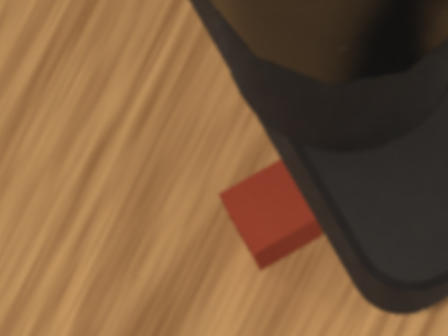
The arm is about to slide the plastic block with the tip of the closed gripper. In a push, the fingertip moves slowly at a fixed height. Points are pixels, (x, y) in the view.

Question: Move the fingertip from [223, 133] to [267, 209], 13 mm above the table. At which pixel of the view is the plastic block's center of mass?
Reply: [272, 215]

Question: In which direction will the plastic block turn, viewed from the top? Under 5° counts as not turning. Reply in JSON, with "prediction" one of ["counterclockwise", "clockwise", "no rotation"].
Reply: {"prediction": "no rotation"}
